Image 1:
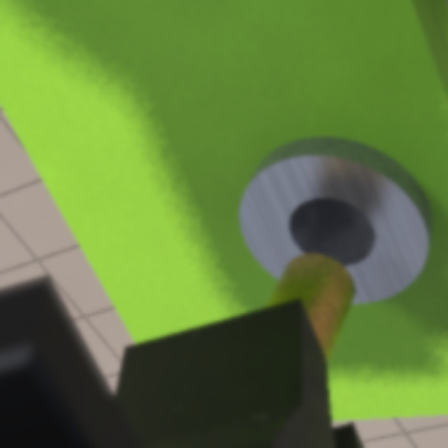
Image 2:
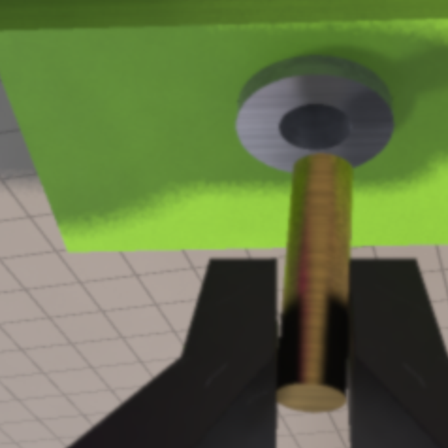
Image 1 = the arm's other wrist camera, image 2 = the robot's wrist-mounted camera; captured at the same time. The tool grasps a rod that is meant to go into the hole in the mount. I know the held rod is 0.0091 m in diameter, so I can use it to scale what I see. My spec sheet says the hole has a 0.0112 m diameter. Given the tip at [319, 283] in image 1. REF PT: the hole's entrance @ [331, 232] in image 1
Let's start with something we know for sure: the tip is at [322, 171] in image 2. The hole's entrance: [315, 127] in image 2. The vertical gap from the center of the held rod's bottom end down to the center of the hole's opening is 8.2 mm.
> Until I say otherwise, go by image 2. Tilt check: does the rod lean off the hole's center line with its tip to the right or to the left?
Right

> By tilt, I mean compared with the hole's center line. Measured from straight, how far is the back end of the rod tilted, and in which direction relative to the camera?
2.6°, away from the camera

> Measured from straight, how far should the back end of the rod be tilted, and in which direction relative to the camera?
2.6°, toward the camera

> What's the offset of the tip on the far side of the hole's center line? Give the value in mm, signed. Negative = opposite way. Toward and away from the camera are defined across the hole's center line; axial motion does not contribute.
0.1
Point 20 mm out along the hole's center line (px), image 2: [316, 239]
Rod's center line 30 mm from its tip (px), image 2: [312, 367]
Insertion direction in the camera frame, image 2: [0.00, -0.73, 0.68]
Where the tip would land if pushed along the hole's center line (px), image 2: [322, 127]
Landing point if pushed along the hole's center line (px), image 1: [334, 239]
